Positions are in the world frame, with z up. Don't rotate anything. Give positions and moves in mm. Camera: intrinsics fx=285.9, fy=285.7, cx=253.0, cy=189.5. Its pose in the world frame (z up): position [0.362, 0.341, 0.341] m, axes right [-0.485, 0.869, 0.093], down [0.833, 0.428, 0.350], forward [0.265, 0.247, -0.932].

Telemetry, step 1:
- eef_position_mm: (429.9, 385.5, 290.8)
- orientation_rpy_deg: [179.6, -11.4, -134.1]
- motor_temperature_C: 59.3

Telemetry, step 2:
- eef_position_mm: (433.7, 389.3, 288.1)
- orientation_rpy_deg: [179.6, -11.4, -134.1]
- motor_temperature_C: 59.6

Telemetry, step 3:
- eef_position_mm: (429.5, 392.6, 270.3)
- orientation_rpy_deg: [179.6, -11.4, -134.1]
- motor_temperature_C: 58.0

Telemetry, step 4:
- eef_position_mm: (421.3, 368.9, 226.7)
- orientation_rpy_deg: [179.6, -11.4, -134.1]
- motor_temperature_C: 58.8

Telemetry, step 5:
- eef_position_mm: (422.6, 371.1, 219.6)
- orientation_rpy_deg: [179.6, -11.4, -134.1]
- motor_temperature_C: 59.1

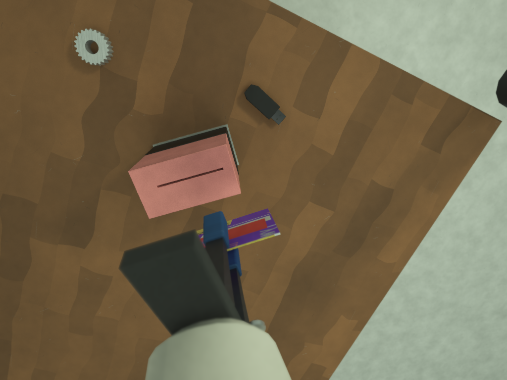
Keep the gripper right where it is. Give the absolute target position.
(422.6, 371.1, 219.6)
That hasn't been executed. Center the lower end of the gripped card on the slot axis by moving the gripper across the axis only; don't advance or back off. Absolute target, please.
(419.9, 332.7, 219.6)
